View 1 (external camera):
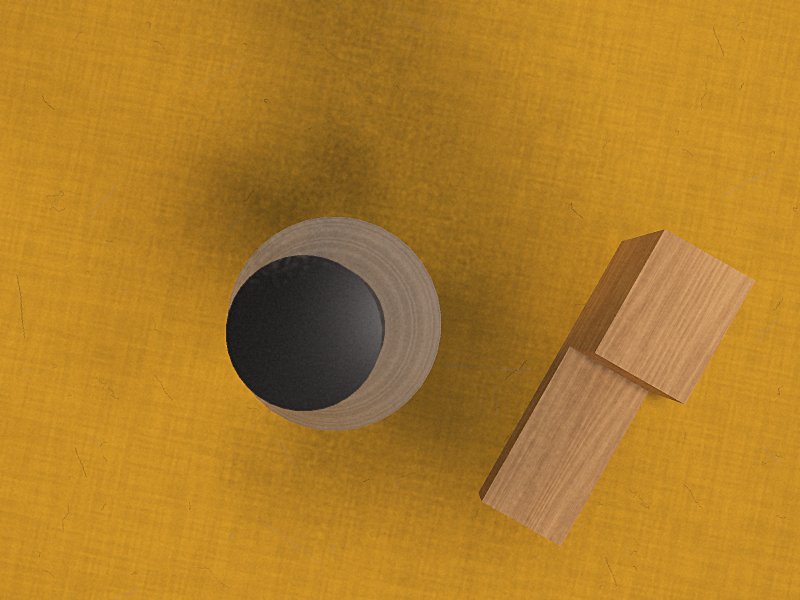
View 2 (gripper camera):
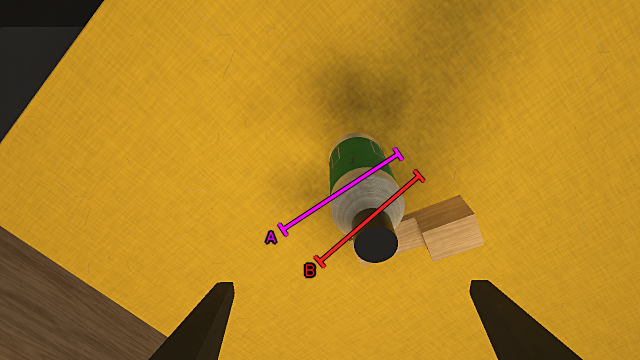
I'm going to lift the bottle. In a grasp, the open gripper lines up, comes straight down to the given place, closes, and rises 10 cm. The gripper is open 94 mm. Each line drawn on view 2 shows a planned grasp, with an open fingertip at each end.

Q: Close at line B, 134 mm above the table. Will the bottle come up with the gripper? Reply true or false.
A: true
